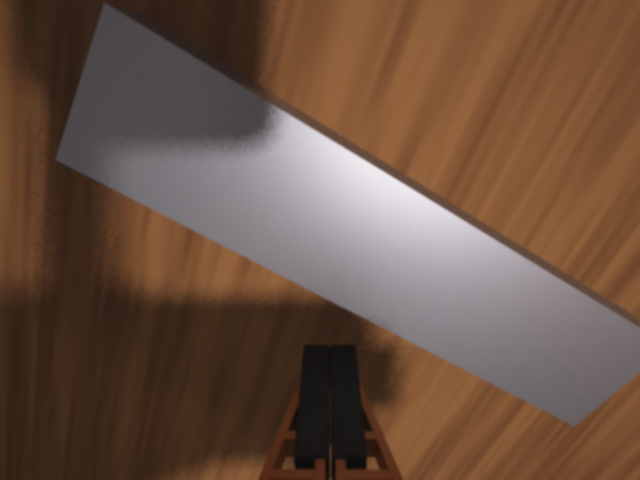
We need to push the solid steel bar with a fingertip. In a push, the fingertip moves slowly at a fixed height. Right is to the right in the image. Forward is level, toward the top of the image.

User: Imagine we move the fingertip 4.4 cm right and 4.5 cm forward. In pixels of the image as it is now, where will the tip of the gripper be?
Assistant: [513, 212]

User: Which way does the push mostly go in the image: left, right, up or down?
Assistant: right

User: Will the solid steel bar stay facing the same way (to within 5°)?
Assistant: No
